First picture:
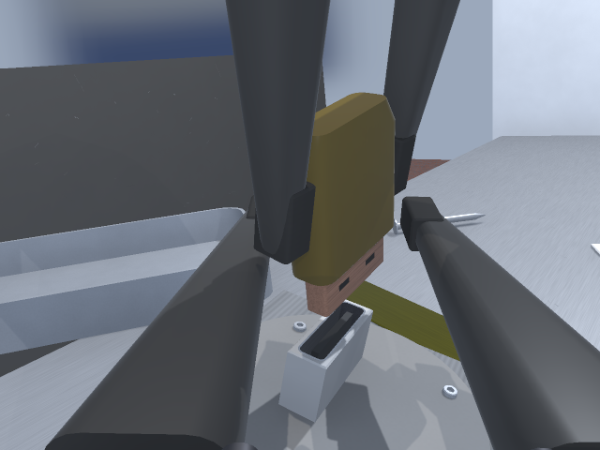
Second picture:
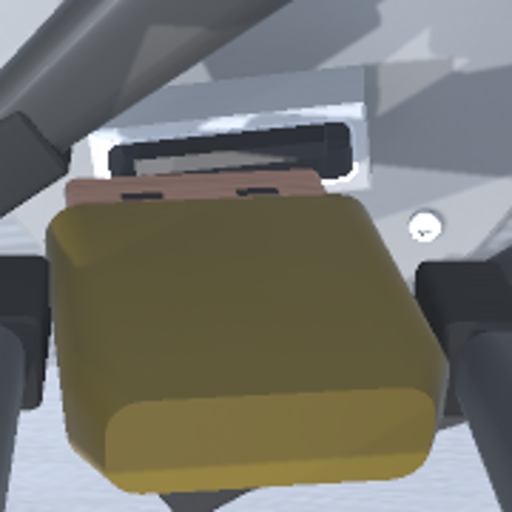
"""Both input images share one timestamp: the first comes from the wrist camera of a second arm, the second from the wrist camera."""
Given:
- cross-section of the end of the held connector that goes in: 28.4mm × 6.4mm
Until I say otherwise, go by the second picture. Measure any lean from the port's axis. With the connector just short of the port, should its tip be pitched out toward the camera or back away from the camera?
Back away from the camera
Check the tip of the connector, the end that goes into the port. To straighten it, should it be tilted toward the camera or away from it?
Away from it
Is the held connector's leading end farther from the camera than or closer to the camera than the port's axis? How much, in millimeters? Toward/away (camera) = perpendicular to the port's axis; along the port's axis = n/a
Farther, 1 mm
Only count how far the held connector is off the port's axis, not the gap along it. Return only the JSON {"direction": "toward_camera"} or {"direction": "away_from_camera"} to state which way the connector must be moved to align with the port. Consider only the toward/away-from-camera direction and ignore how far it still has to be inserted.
{"direction": "toward_camera"}
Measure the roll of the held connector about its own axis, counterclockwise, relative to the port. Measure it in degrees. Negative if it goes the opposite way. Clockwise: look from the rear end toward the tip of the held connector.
-9
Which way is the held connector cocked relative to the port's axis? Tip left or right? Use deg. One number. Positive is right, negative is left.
-15
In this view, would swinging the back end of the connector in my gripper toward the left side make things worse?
No
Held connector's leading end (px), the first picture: x=347, y=283
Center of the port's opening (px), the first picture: x=334, y=328
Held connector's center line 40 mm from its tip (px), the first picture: x=341, y=140
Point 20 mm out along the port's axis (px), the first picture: x=348, y=262
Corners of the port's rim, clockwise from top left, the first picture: x=343, y=301, x=365, y=310, x=322, y=361, x=297, y=349
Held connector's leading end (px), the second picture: x=191, y=199
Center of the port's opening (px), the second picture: x=228, y=161
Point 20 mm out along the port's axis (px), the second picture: x=215, y=221
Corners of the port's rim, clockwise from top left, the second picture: x=104, y=145, x=349, y=120, x=354, y=176, x=113, y=200
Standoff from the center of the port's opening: 12 mm
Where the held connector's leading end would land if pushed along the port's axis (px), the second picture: x=201, y=163
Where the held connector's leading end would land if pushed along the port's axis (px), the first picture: x=339, y=323
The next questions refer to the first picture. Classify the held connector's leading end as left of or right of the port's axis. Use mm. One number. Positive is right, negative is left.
1
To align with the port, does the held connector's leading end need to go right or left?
Left
